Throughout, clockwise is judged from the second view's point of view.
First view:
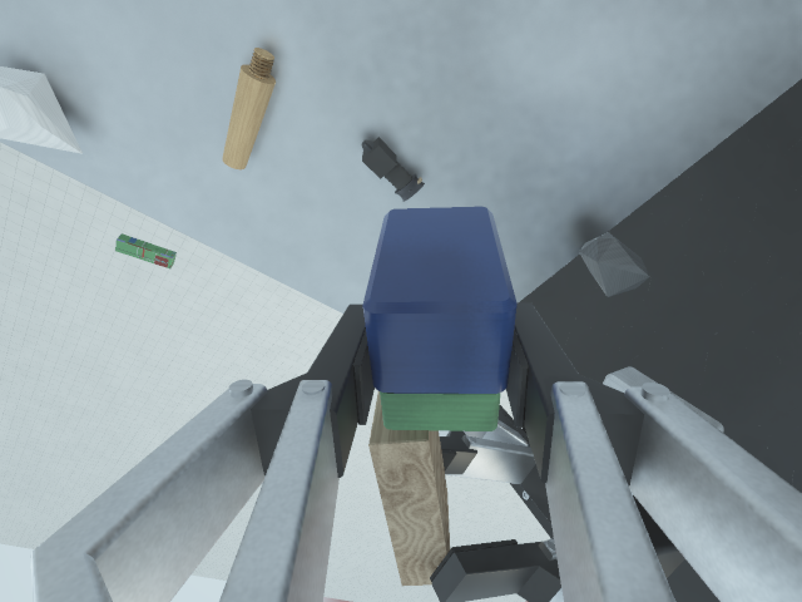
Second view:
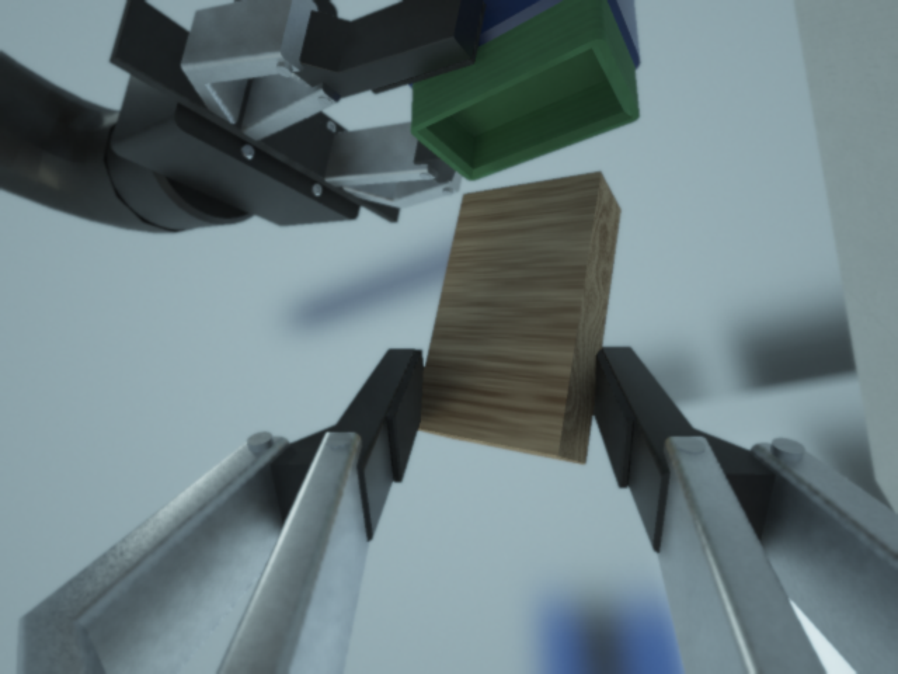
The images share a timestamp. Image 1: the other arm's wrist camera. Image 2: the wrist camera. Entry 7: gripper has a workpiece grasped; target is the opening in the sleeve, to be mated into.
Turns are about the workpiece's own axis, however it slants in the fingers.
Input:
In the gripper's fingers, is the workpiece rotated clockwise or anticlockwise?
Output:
anticlockwise
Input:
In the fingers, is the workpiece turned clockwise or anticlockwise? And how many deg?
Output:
anticlockwise, 27°
